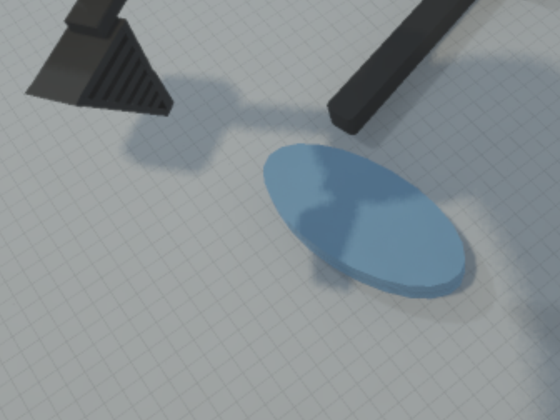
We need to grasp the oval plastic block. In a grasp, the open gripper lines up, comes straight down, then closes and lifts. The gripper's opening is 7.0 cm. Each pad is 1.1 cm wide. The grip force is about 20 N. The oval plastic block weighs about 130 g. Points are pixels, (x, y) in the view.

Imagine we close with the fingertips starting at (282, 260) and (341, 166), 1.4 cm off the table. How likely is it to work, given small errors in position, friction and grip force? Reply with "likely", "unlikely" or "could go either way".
unlikely
